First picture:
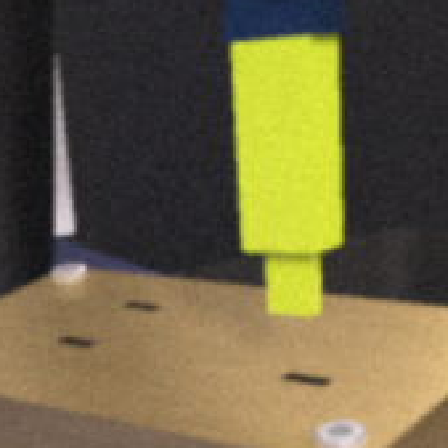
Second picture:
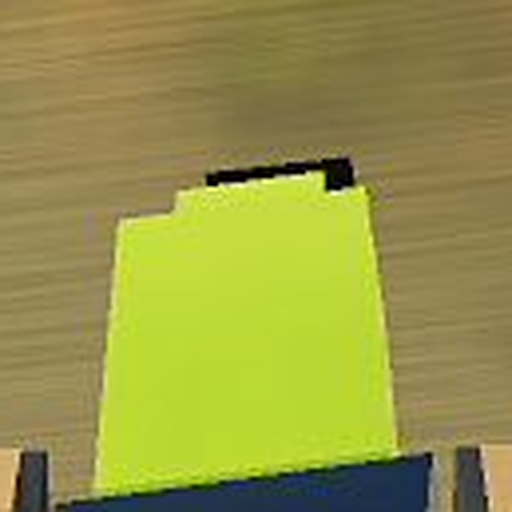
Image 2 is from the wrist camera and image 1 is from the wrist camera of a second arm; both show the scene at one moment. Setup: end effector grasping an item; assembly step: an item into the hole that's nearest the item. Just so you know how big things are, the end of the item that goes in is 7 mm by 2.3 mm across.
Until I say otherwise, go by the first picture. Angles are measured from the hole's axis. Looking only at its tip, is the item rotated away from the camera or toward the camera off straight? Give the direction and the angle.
Toward the camera, 7.5°
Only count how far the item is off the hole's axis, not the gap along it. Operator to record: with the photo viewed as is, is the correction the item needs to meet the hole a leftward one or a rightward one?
Rightward
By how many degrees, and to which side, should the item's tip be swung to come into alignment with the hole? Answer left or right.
2.4 degrees, right
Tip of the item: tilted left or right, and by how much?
Left by 2.4°
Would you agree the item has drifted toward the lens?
Yes
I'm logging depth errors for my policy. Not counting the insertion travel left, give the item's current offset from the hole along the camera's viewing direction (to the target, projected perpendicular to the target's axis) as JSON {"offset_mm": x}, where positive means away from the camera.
{"offset_mm": -2.3}
